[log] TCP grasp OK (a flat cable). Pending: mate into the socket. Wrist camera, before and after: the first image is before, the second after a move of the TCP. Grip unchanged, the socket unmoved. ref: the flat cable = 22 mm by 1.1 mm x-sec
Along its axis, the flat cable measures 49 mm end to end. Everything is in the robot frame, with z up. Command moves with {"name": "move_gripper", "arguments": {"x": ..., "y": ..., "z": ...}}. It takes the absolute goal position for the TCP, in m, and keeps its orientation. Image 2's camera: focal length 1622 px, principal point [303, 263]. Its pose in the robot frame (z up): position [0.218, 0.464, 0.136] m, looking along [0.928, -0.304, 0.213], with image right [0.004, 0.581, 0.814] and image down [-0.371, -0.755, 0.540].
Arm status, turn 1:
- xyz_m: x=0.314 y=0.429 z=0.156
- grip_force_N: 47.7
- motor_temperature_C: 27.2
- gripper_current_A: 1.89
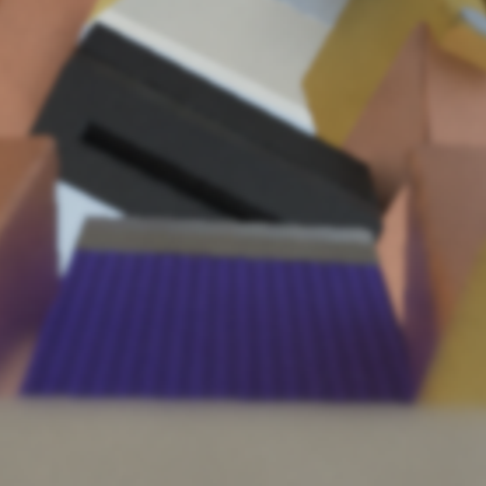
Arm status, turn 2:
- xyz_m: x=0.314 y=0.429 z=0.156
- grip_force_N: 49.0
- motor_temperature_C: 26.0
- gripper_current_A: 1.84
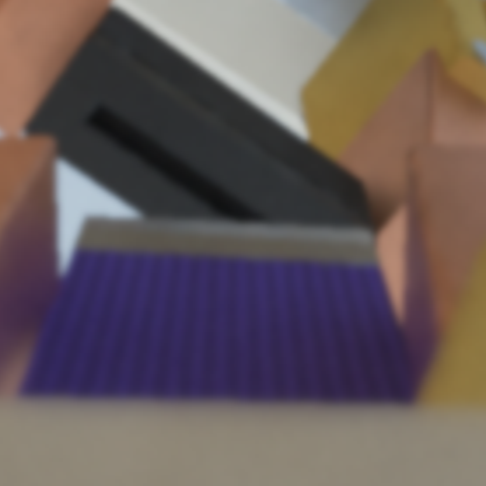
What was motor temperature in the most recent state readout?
26.0 C
